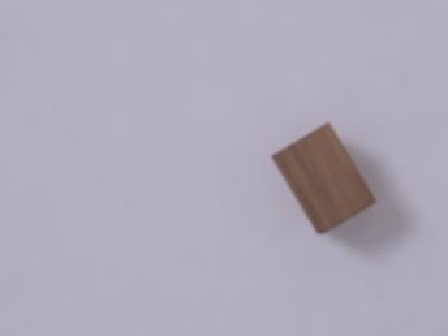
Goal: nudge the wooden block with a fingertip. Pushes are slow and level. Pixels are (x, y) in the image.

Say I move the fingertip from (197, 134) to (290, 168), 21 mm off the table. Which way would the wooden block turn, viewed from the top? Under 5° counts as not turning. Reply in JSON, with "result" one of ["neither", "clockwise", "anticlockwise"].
{"result": "neither"}
